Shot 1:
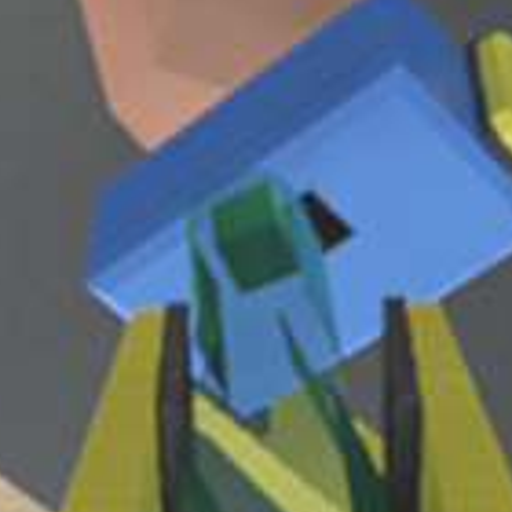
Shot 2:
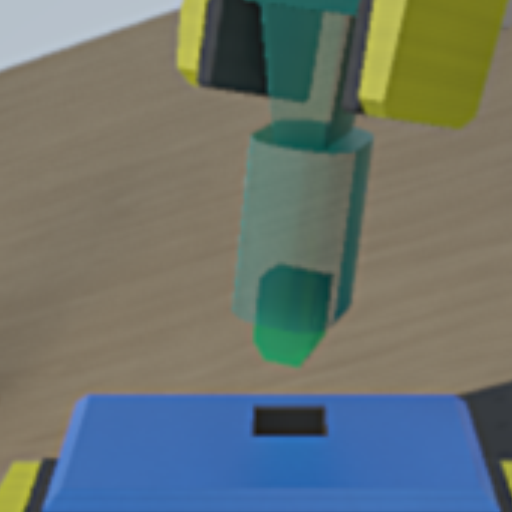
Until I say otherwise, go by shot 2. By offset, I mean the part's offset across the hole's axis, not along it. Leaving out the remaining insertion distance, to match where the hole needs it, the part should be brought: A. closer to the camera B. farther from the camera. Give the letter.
A

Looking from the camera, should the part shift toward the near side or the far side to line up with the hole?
Near side

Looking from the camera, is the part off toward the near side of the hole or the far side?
Far side

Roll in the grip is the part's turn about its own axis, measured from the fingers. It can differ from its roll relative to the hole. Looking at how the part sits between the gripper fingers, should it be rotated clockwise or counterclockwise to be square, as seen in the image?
Clockwise

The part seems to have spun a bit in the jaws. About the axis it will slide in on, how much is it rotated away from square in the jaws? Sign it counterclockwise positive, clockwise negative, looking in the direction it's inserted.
21°

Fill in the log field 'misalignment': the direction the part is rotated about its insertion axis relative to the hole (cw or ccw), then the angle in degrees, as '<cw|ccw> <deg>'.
cw 18

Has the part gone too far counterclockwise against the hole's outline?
No

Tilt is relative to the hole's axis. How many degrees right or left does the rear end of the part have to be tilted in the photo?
6° left.

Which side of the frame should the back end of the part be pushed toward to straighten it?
Left
